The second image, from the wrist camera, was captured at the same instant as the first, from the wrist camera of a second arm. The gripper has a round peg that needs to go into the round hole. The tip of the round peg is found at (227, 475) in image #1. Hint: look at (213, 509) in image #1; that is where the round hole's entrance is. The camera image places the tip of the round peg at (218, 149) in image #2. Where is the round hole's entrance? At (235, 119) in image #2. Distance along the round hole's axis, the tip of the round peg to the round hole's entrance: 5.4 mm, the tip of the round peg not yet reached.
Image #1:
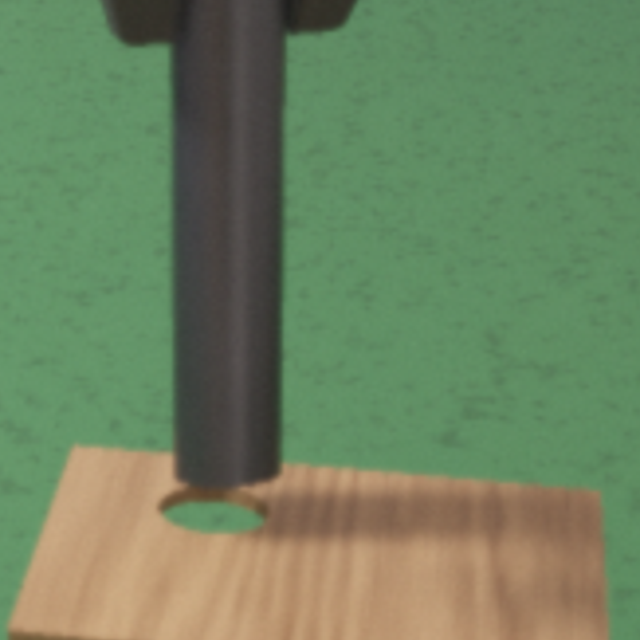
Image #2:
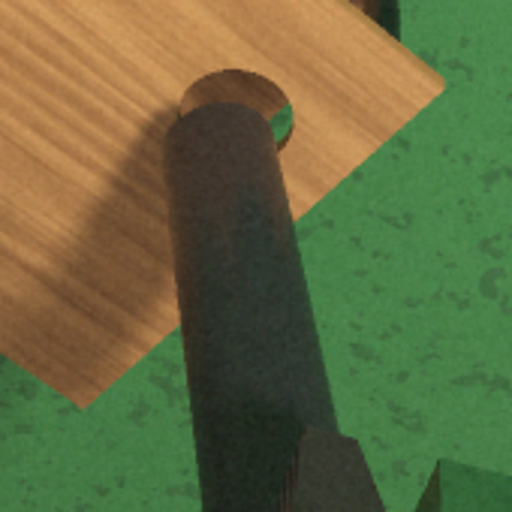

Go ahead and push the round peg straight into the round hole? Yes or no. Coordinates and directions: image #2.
No. Swing the round peg's tail end 12 degrees left, pivoting on its leading end. Move the round peg 1.5 mm right and 0.6 mm towards the camera. Then slide it straight in.
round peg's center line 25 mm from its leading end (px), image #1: (227, 277)
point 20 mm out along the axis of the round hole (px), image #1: (227, 364)
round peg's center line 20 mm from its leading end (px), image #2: (238, 269)
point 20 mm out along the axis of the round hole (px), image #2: (218, 228)
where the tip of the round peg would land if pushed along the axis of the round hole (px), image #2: (222, 121)
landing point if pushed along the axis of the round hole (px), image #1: (223, 513)
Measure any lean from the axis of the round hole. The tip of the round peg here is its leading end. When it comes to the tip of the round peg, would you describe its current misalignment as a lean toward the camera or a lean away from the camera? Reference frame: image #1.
Toward
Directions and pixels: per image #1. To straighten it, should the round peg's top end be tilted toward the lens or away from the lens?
Toward the lens, 11 degrees.
